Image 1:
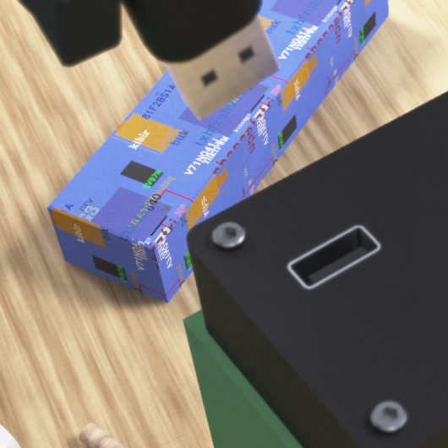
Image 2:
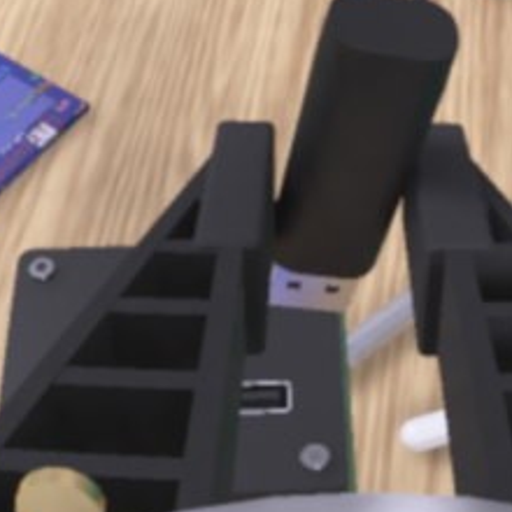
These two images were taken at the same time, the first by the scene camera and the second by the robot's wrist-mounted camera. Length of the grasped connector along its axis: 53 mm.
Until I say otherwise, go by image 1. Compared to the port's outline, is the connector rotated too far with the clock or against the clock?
with
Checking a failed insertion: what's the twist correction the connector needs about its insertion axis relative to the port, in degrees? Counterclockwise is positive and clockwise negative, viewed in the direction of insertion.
3°
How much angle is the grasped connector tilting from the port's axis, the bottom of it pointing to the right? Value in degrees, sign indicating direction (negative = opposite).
10
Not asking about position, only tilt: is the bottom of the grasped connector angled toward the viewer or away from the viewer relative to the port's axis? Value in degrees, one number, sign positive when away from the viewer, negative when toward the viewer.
6
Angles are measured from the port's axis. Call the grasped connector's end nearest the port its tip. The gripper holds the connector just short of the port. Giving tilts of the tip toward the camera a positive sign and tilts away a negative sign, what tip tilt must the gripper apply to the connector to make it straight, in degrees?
+6°
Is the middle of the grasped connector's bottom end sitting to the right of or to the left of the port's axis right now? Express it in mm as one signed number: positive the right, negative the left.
-10.6
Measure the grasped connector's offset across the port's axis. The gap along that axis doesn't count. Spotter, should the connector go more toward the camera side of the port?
No
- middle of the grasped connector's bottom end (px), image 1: (232, 85)
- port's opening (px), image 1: (334, 256)
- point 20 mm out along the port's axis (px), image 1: (325, 161)
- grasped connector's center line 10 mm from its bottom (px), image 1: (207, 31)
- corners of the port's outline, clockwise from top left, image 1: (288, 266), (359, 226), (379, 247), (308, 288)
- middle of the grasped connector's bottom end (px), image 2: (305, 295)
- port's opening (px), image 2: (251, 397)
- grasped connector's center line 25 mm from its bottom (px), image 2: (341, 188)
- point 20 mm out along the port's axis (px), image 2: (242, 340)
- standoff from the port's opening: 37.4 mm
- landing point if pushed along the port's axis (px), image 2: (312, 411)
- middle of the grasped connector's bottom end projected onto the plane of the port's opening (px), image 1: (263, 276)
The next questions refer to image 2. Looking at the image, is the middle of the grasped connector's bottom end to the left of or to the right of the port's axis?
right
